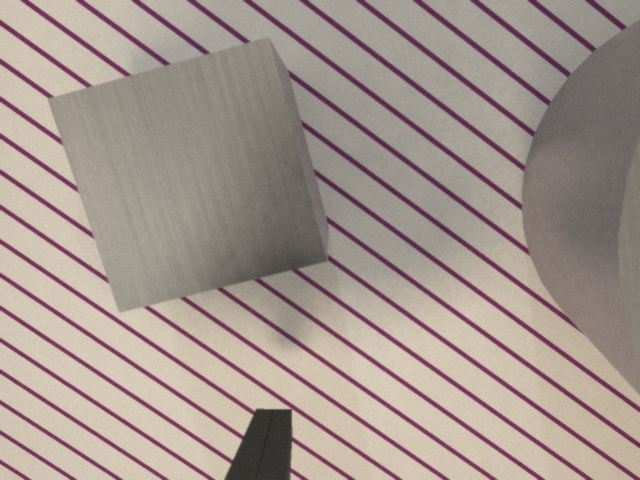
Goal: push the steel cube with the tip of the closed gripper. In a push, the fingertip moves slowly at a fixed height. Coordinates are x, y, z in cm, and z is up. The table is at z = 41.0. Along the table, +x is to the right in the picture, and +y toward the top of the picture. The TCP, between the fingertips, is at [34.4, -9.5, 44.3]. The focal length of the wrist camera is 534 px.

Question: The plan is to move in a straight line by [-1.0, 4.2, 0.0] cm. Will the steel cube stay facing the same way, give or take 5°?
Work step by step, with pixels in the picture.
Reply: The push goes from [274, 419] to [228, 249].
In the picture, it goes mostly up.
The center of mass is at [214, 175]. Projected to the push's height, it's at [205, 177].
The push's line passes through the center of mass.
Pushing up, through the center of mass, slides it with almost no turn.
Answer: Yes

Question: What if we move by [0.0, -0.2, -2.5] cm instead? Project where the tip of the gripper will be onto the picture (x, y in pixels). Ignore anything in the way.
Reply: [284, 383]

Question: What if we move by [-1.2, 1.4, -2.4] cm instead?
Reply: [241, 333]

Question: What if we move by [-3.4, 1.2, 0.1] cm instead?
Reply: [133, 374]

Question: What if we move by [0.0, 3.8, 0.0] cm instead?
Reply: [272, 269]

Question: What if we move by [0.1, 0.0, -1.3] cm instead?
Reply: [284, 396]
